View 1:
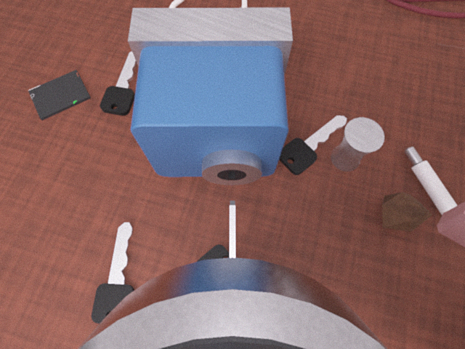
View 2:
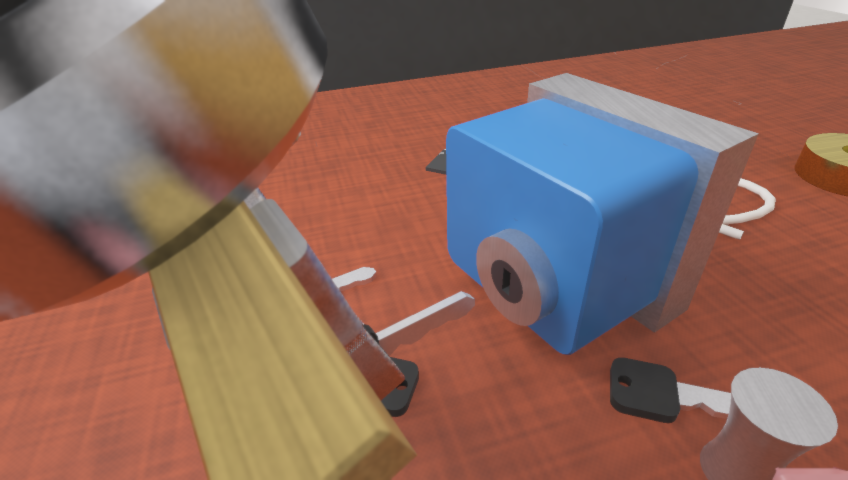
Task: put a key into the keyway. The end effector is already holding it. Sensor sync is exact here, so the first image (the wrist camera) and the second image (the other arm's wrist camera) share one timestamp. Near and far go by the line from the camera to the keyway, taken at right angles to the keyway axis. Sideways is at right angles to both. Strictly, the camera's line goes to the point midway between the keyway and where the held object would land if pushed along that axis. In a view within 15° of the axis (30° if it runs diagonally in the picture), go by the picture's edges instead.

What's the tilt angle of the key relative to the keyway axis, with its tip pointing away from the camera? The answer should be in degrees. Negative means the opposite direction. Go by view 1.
0

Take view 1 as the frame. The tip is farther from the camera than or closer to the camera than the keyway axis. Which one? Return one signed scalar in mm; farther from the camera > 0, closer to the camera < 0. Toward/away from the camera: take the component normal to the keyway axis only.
0.0
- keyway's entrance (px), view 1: x=231, y=175
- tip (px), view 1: x=232, y=201
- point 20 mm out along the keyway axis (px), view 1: x=231, y=216
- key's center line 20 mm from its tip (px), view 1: x=232, y=245
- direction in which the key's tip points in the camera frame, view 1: [0.00, -0.93, 0.37]
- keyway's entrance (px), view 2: x=506, y=281
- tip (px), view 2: x=472, y=299
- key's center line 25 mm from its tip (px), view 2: x=396, y=338
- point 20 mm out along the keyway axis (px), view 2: x=451, y=309
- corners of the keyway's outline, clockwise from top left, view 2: x=503, y=267, x=510, y=273, x=508, y=295, x=502, y=289
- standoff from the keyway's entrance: 13.0 mm
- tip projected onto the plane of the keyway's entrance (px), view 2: x=506, y=282
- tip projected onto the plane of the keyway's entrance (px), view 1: x=232, y=175

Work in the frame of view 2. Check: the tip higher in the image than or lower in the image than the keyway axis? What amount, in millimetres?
lower, 0.2 mm
